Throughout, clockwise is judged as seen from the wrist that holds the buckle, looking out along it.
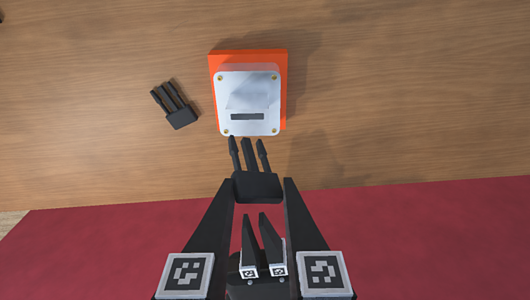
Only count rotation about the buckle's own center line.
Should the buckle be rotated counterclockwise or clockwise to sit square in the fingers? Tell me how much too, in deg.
Counterclockwise, 27.3°
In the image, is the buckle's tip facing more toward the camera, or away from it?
Away
